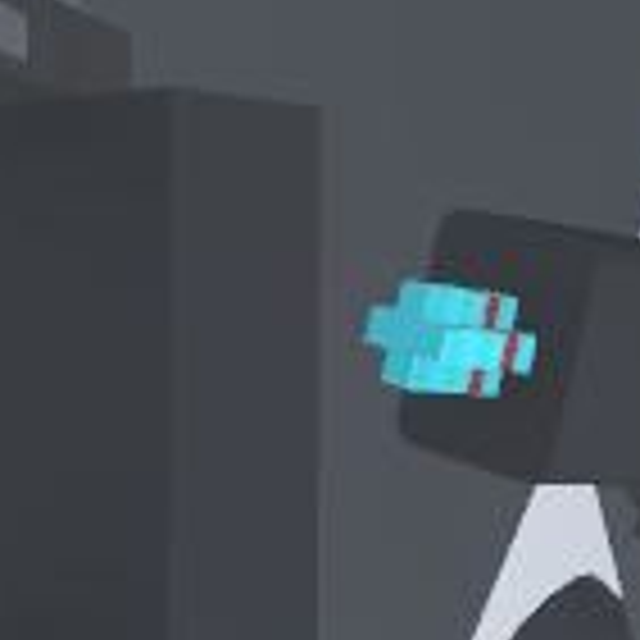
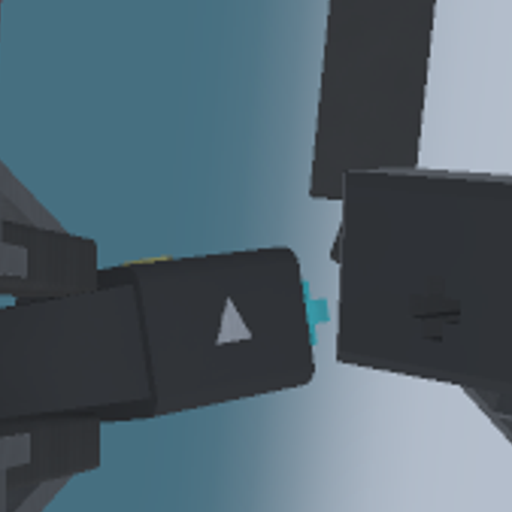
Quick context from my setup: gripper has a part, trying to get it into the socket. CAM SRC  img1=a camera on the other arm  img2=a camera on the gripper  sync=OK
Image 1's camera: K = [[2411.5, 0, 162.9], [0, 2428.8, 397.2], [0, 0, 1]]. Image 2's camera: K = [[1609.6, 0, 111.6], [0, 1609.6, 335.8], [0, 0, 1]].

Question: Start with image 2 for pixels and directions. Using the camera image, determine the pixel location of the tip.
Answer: (304, 313)
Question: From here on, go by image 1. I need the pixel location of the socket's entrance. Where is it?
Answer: (229, 374)
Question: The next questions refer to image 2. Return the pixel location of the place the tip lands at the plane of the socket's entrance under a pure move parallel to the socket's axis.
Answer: (414, 299)
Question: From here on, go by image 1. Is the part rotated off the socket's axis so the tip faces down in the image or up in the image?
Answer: Up
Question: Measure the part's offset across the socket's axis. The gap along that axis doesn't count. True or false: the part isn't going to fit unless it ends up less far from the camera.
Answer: True
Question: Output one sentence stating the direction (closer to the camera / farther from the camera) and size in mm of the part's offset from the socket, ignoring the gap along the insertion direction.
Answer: The part is 0.8 mm farther from the camera.
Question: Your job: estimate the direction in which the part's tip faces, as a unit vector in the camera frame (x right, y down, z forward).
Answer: [-0.69, -0.05, -0.72]
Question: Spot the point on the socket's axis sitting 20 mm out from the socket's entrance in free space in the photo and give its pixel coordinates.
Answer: (409, 375)
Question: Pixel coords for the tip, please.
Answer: (405, 334)
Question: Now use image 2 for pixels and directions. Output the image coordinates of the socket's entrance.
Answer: (433, 308)
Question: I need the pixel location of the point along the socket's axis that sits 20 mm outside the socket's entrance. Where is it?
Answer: (326, 322)
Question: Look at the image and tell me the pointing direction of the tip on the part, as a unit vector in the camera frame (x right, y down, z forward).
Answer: [0.72, -0.11, 0.69]
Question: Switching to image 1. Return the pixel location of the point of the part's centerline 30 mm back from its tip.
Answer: (631, 358)
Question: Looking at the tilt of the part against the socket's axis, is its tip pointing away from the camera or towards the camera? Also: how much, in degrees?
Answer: Away, 1°
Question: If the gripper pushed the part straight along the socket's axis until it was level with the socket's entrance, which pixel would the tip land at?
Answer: (220, 329)
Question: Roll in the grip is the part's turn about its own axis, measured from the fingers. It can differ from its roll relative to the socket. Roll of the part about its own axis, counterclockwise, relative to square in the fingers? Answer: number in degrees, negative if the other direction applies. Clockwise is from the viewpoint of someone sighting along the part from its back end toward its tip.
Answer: 5
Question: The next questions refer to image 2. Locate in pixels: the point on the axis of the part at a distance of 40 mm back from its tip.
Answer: (47, 355)
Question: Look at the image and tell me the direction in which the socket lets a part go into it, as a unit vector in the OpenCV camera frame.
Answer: [0.75, -0.09, 0.65]
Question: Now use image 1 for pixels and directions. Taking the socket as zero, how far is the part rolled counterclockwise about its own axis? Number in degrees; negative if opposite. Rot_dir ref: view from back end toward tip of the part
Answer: 13
